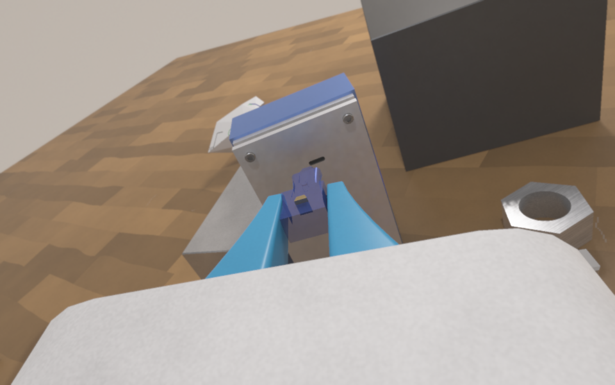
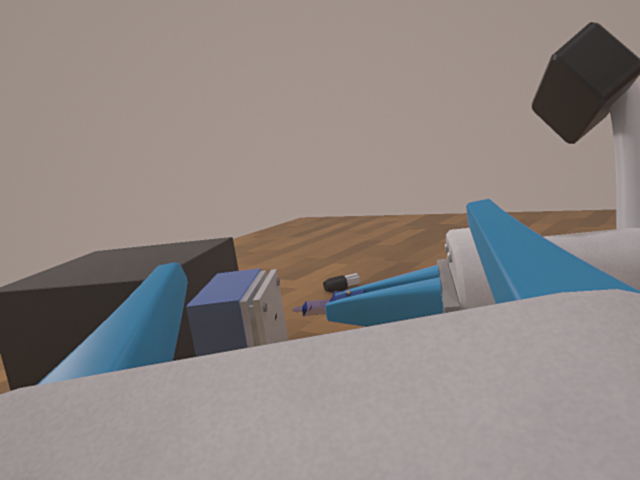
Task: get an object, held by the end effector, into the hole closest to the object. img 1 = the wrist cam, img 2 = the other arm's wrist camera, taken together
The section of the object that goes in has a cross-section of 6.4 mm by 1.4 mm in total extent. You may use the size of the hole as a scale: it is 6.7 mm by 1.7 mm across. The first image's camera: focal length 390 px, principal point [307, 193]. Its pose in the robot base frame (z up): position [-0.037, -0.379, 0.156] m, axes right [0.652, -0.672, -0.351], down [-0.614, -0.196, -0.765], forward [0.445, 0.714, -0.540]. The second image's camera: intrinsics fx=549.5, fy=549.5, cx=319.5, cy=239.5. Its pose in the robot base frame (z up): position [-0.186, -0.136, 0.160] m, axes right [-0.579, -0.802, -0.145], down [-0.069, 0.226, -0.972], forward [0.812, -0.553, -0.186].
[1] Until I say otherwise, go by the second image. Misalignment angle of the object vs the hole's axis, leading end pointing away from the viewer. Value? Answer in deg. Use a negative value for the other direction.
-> +6

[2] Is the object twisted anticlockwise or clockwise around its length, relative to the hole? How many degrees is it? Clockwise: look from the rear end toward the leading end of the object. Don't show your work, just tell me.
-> clockwise, 1 degree

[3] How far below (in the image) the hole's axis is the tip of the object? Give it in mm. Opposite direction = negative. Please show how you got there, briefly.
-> Leading end at [293, 309], hole at [276, 316]
Gap along the axis ≈ 9.7 mm
Pushed straight in, it lands at [273, 311]
Its miss has a component of 5.1 px toward the top of the picture
Scale that way ≈ 2.03 px/mm
Offset = 5.1 / 2.03 = 2.5 mm
Final answer: -2.5

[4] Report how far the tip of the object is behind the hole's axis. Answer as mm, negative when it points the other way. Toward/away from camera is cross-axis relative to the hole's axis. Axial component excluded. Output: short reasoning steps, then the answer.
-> The second image: leading end at [293, 309], hole at [276, 316]
The first image: leading end at [307, 168], hole at [316, 161]
Let g be the gap along the axis, d the offset away from the second image's camera, and s the offset downward in the second image
s ≈ -2.5 mm
In the second image it looks 8.6 mm out along the axis: 0.98 g + 0.19 d = 8.6
In the first image it looks -4.6 mm across the axis (right is positive): 0.98 d - 0.19 s = -4.6
Solving: g = 9.8 mm, d = -5.2 mm
Final answer: -5.2

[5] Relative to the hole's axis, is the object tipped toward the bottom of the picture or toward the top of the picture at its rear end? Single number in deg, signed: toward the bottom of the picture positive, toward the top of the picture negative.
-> +2

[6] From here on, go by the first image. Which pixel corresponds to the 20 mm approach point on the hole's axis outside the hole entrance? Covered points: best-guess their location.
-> [323, 185]

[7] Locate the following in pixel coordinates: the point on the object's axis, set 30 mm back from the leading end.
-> [306, 215]

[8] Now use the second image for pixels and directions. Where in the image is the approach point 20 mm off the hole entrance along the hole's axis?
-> [315, 312]

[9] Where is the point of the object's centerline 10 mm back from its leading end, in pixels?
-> [312, 307]

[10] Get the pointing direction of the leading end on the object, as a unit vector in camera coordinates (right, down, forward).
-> [-0.97, 0.10, 0.20]

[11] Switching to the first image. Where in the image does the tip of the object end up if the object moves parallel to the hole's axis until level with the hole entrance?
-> [304, 156]
